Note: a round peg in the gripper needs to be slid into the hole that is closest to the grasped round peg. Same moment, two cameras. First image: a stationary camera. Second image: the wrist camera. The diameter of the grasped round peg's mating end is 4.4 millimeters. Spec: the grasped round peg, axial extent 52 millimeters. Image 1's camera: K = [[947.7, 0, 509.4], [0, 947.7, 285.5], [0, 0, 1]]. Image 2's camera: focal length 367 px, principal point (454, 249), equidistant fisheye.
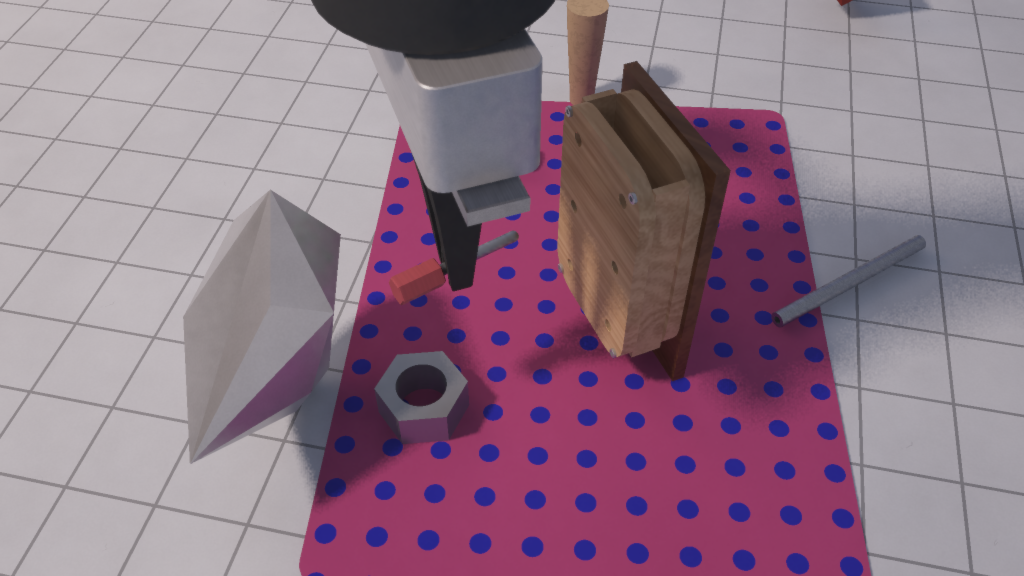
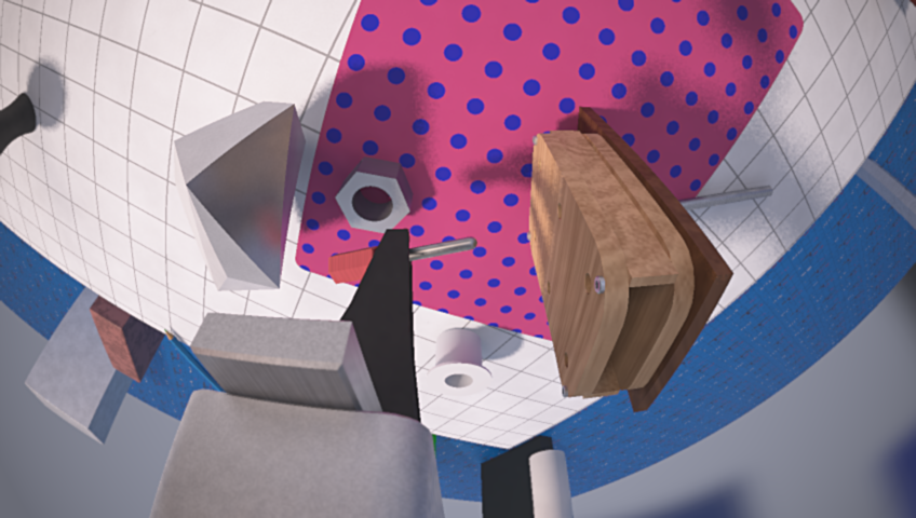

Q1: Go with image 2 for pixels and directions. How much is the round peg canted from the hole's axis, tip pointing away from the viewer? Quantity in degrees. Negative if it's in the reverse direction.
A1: -6
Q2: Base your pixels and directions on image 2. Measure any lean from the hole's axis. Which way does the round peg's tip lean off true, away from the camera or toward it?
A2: Toward
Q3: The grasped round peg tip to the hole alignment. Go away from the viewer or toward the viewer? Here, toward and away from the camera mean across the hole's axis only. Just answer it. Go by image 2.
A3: Toward
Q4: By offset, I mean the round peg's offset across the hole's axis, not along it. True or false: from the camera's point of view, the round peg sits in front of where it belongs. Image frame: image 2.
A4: False
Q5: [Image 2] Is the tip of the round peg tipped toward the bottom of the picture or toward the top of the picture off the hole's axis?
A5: Up
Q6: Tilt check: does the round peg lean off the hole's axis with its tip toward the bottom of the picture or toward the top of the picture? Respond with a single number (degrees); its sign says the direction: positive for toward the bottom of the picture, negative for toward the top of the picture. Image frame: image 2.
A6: -8
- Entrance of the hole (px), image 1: (573, 206)
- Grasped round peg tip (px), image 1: (517, 234)
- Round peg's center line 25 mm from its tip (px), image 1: (461, 260)
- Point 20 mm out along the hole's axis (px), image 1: (527, 220)
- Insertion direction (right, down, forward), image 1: [0.92, -0.29, 0.25]
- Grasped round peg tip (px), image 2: (477, 241)
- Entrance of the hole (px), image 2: (559, 211)
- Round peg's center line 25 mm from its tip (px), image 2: (404, 255)
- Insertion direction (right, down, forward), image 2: [1.00, -0.05, -0.04]
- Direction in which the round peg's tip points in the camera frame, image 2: [0.97, -0.18, -0.15]
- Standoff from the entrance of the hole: 27.5 mm
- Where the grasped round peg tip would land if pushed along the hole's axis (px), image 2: (559, 238)
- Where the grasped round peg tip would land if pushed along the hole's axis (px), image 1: (583, 214)
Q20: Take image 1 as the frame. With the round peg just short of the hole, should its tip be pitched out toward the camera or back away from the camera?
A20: Out toward the camera
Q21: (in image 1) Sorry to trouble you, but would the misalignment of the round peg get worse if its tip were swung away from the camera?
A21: Yes
